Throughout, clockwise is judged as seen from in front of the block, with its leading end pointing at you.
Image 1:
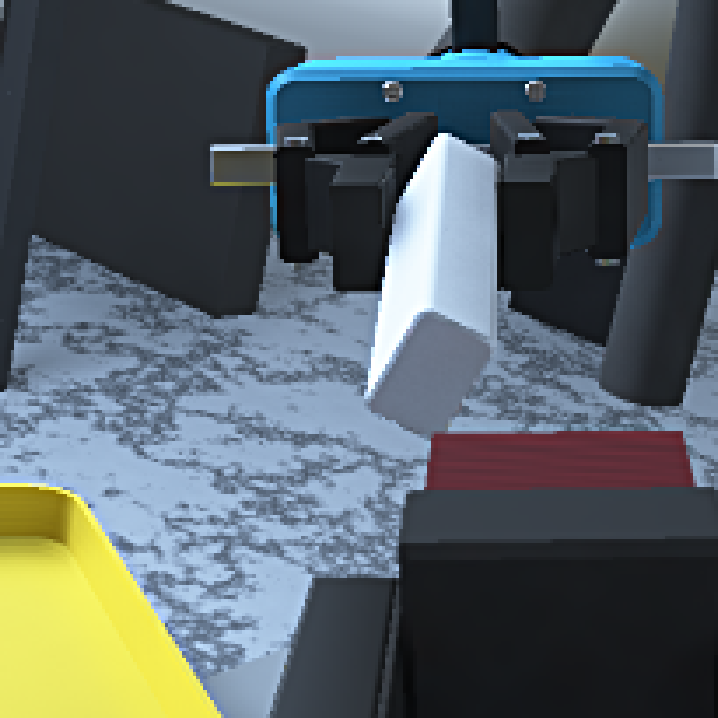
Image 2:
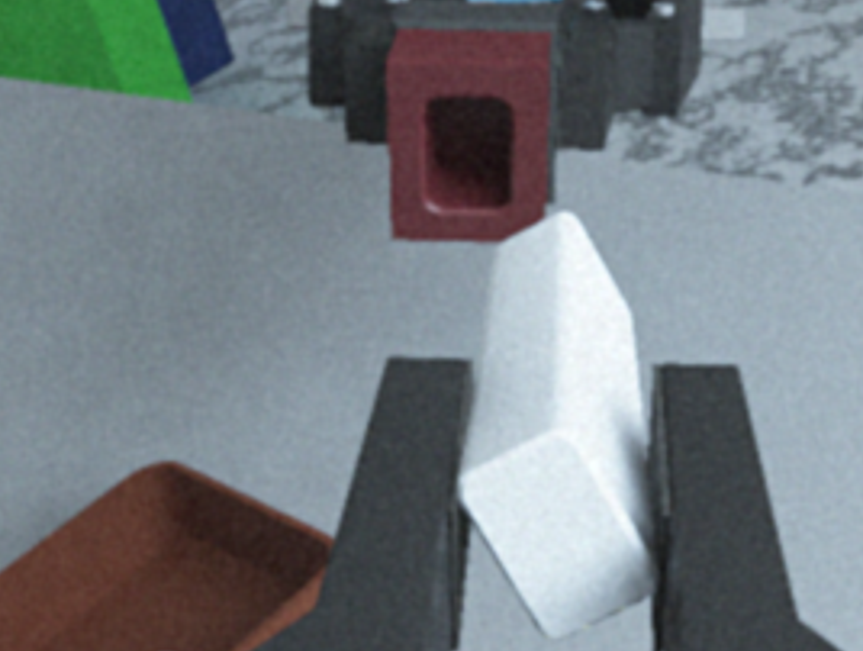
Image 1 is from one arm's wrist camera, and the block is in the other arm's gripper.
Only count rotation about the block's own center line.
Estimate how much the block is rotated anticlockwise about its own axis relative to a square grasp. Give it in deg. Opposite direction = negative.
-30
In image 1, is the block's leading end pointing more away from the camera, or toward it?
Toward
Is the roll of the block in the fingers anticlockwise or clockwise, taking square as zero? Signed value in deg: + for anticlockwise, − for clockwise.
-30
